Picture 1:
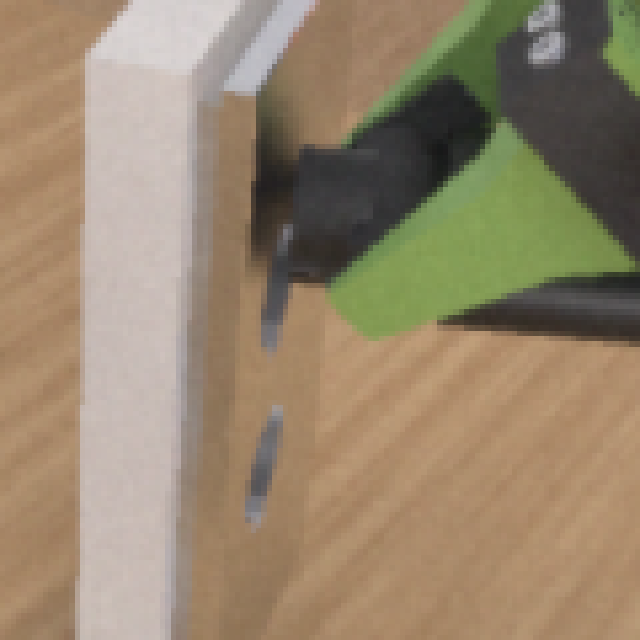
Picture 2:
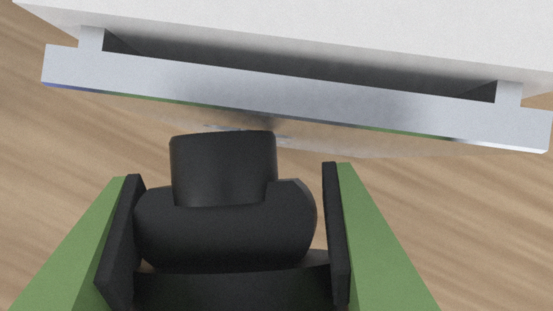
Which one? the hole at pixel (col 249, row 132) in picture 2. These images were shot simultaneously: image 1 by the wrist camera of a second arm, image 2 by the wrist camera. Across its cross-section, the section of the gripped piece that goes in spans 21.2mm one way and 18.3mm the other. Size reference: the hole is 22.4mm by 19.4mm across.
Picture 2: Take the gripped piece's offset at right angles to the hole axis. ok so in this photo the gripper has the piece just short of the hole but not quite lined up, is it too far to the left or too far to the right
too far to the left

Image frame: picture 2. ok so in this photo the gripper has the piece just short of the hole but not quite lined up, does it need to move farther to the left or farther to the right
farther to the right

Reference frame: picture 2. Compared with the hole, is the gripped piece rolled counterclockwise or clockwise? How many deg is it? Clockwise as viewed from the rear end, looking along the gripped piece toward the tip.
counterclockwise, 7°

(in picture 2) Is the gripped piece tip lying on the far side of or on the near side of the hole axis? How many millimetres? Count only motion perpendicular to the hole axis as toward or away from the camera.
near side, 15.4 mm

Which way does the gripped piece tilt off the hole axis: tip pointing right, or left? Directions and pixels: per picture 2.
left

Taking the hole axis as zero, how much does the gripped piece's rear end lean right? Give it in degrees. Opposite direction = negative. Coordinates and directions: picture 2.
12

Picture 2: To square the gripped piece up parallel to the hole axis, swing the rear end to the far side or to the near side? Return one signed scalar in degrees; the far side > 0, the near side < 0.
1

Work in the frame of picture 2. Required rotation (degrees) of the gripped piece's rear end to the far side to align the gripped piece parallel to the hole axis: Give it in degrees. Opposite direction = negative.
1
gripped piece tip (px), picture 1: [293, 207]
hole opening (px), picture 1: [279, 285]
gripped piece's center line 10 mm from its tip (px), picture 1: [363, 214]
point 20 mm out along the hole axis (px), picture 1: [409, 313]
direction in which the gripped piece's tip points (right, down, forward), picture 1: [-0.98, -0.10, 0.15]
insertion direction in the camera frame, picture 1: [-0.93, -0.20, 0.31]
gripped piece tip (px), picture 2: [222, 134]
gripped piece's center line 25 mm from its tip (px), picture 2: [231, 279]
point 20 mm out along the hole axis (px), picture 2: [236, 227]
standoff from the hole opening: 1.9 mm
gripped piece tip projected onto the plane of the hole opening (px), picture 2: [224, 123]
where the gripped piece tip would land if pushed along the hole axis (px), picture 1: [281, 204]
